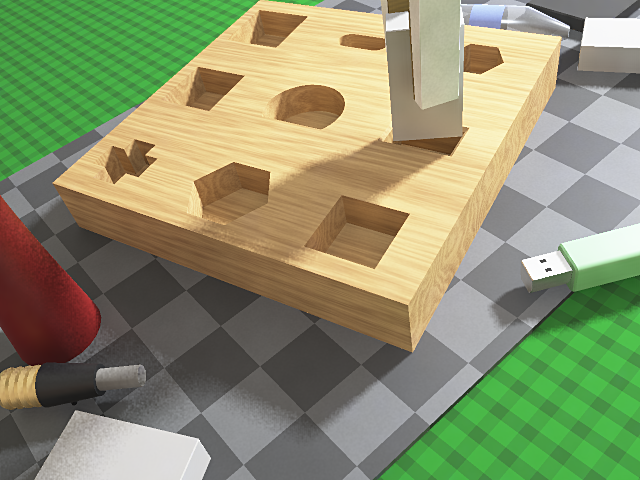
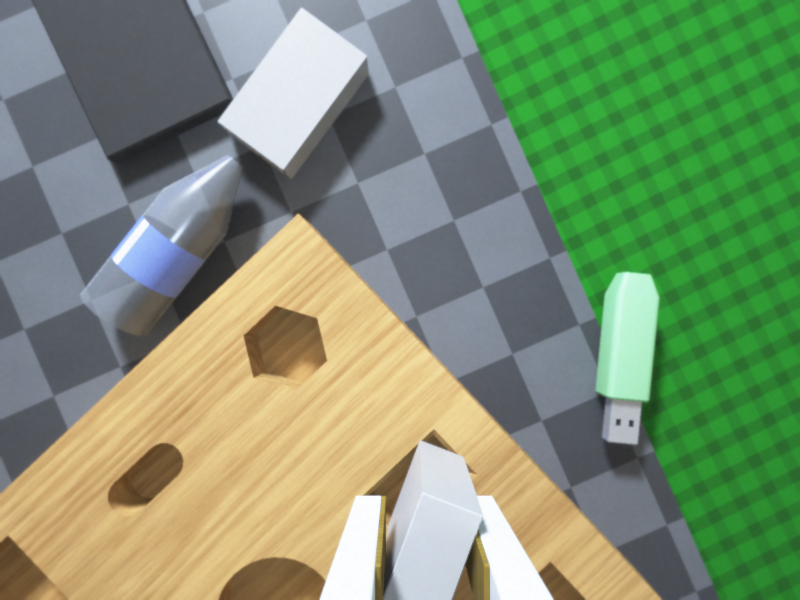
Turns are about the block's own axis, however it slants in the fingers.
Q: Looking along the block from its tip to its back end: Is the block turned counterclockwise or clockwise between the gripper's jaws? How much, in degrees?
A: Counterclockwise, 21°
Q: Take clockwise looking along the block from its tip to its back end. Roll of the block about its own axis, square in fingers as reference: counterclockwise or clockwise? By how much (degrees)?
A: Counterclockwise, 21°
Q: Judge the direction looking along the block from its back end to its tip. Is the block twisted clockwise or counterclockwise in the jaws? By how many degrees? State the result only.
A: Clockwise, 21°
